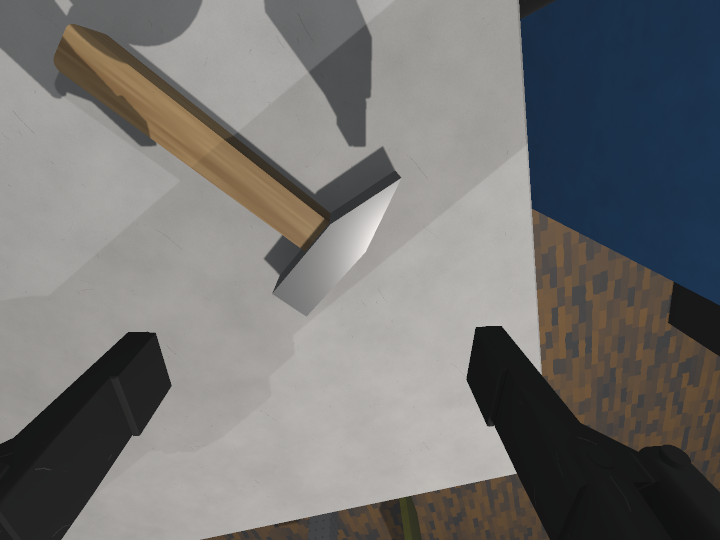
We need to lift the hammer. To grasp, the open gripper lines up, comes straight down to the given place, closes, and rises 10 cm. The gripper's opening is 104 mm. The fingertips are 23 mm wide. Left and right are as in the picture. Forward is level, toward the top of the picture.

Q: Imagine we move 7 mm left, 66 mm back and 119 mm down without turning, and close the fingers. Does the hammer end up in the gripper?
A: No.

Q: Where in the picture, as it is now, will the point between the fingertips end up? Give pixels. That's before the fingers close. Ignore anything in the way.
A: (326, 322)
